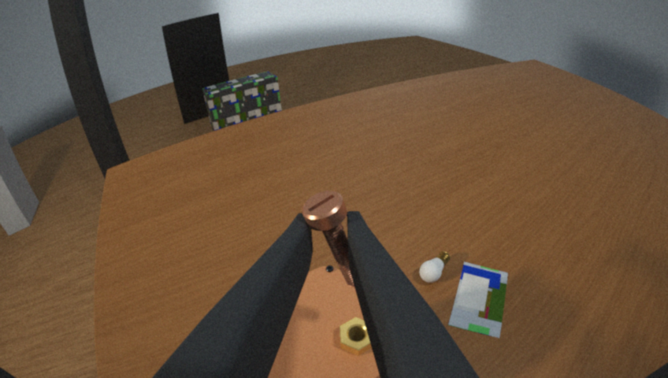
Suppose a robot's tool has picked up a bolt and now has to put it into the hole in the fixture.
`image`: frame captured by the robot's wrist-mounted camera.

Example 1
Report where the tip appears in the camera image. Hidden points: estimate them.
(354,280)
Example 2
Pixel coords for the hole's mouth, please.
(357,332)
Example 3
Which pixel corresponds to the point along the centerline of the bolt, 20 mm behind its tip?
(342,251)
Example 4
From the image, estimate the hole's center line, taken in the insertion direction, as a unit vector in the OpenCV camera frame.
[0.04, 0.81, 0.58]
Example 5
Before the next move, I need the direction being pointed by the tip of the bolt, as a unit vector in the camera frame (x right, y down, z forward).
[0.29, 0.80, 0.53]
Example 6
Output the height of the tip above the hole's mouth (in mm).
36.5
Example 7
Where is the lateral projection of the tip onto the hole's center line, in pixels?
(357,295)
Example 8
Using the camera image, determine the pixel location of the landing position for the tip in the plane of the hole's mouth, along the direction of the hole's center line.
(354,319)
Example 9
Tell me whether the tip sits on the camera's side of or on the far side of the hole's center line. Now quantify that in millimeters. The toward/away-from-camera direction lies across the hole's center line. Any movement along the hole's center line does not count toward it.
8.1 mm to the far side
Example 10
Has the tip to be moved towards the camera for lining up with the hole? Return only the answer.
yes
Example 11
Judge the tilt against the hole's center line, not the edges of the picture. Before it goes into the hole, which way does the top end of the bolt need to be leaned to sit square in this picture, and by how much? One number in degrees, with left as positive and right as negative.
-15°
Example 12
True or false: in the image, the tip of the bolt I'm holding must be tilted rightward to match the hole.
False
